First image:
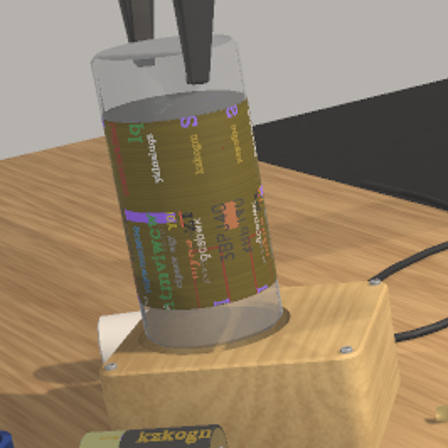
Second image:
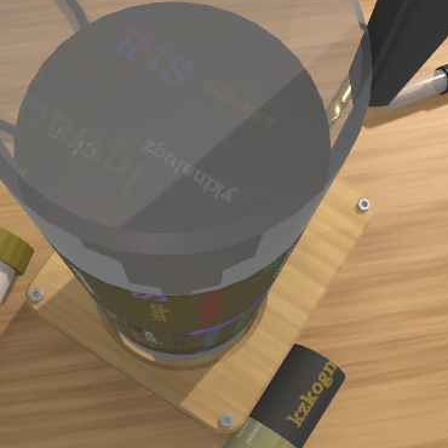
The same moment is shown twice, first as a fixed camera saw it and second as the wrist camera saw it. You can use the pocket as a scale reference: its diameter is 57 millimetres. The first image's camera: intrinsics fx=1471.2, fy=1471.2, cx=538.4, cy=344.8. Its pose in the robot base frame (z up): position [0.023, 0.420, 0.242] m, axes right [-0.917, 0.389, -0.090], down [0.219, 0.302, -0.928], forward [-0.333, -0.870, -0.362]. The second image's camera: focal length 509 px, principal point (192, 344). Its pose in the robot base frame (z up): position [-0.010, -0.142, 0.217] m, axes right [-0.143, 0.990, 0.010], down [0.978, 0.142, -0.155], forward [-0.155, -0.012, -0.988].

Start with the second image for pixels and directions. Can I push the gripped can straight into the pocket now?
Yes. It's lined up and straight, so guide it straight in.
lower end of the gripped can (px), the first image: (215, 325)
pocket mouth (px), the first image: (214, 326)
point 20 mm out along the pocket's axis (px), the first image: (206, 279)
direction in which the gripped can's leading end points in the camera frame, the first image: [0.09, 0.93, 0.36]
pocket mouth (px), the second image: (181, 284)
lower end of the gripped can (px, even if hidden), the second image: (181, 283)
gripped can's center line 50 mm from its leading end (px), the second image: (178, 228)
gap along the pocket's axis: 0.3 mm
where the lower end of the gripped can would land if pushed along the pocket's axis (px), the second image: (181, 283)
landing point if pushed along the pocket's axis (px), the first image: (215, 326)
